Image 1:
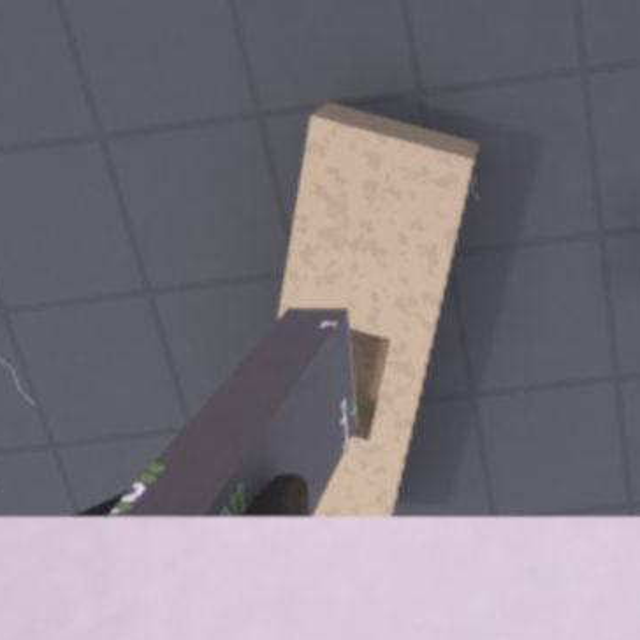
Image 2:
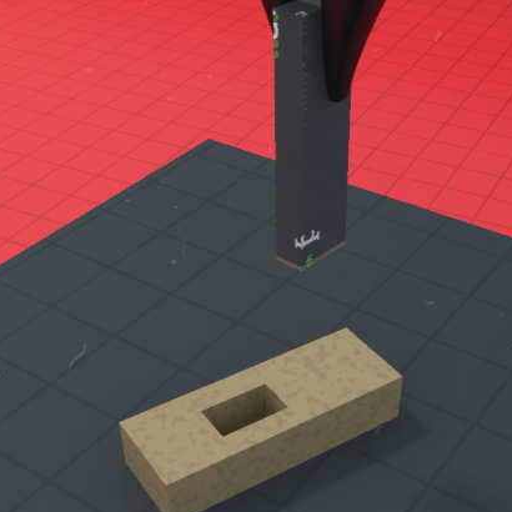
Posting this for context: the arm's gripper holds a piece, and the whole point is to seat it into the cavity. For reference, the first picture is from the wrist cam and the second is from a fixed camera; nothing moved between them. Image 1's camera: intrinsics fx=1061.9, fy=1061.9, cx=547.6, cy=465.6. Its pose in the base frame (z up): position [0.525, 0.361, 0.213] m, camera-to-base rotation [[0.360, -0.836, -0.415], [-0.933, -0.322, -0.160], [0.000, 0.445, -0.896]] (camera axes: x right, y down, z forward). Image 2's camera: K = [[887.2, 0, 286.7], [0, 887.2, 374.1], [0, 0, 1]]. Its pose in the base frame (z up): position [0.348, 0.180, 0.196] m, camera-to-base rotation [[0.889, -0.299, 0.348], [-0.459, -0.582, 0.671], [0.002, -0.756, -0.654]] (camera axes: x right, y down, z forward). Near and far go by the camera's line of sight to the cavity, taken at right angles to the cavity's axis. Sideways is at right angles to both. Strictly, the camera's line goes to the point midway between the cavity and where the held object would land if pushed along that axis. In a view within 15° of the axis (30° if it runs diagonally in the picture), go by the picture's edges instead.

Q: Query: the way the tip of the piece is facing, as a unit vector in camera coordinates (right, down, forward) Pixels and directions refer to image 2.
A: [0.01, 0.78, 0.63]
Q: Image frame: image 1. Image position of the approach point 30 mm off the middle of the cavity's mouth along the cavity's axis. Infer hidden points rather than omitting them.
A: (320, 443)
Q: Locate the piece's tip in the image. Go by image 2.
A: (311, 252)
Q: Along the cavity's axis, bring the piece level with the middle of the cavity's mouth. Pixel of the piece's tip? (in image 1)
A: (371, 276)
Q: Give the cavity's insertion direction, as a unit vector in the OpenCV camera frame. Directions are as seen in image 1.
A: [0.00, -0.44, 0.90]
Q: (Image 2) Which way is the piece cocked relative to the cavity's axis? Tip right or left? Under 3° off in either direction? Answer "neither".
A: neither
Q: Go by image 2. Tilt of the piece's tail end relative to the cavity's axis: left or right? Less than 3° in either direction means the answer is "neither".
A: neither
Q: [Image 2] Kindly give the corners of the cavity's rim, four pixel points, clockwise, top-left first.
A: (200, 411), (265, 383), (288, 407), (222, 436)
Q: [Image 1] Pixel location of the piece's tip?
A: (324, 367)
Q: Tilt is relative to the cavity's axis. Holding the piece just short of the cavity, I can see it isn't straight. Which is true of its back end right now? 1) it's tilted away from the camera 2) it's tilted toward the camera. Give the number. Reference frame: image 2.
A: 1
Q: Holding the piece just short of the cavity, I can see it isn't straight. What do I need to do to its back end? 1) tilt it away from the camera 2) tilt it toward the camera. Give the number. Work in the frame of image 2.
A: 2
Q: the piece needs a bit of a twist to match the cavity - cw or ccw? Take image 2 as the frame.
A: cw
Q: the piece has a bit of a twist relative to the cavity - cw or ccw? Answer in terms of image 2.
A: ccw
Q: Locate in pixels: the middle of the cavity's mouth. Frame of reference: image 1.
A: (347, 383)
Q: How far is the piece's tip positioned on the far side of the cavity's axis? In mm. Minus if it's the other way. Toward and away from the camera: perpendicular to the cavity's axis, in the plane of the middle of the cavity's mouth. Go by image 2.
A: +13
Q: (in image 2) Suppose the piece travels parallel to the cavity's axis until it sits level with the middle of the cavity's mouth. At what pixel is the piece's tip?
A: (308, 382)
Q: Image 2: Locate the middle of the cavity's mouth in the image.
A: (244, 409)
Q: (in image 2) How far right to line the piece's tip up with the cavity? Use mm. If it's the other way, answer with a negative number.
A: -21
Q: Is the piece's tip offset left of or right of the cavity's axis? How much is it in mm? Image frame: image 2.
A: Right, 21 mm
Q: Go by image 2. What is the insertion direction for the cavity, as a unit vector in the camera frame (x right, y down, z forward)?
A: [0.00, 0.76, 0.65]
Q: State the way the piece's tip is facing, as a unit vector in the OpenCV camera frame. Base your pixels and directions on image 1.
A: [0.03, -0.42, 0.91]
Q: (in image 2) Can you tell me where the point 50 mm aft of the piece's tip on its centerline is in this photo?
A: (313, 84)
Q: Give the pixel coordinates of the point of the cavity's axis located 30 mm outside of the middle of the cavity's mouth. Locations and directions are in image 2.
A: (241, 335)
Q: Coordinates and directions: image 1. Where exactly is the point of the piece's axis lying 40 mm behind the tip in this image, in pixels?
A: (254, 474)
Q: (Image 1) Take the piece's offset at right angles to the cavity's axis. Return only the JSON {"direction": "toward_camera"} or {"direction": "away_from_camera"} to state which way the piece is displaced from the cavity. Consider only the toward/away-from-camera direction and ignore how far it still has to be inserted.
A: {"direction": "toward_camera"}
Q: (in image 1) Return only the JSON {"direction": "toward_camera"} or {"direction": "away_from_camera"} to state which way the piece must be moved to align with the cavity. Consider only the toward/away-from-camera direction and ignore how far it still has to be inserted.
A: {"direction": "away_from_camera"}
